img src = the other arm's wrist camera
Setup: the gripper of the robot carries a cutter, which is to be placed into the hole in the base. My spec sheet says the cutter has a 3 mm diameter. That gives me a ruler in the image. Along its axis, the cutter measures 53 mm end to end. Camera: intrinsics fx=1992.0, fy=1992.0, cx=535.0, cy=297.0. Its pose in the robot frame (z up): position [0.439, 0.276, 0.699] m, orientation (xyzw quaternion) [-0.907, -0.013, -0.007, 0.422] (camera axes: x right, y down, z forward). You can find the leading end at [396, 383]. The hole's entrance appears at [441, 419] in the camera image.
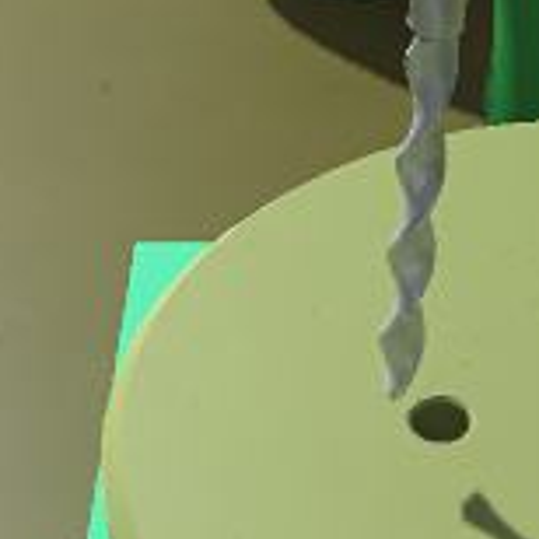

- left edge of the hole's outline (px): [411, 419]
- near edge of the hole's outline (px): [441, 439]
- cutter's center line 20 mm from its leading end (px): [421, 155]
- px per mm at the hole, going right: 14.8
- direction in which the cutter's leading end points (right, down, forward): [-0.12, 0.69, 0.71]
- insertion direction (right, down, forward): [-0.02, 0.76, 0.64]
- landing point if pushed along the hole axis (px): [398, 443]
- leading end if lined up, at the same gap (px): [440, 359]
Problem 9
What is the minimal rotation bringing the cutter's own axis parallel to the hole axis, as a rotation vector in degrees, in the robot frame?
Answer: [-6, -6, 0]
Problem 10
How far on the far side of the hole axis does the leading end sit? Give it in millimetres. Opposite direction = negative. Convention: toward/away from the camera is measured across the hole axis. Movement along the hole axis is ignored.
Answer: -2
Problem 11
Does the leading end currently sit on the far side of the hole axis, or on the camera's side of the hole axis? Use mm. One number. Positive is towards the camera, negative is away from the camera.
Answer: 2
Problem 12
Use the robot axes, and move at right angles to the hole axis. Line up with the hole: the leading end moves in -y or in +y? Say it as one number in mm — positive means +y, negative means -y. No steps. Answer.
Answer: 2
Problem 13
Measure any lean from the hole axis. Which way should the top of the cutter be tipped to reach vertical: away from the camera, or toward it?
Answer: away
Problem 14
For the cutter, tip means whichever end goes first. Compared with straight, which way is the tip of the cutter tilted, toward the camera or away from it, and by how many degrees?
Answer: Away from the camera, 6°
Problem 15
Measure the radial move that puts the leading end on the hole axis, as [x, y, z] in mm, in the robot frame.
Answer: [2.7, 2.5, 0.0]
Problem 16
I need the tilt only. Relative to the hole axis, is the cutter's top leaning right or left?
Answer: right
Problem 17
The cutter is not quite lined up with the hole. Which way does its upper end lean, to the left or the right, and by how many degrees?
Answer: To the right, 5°
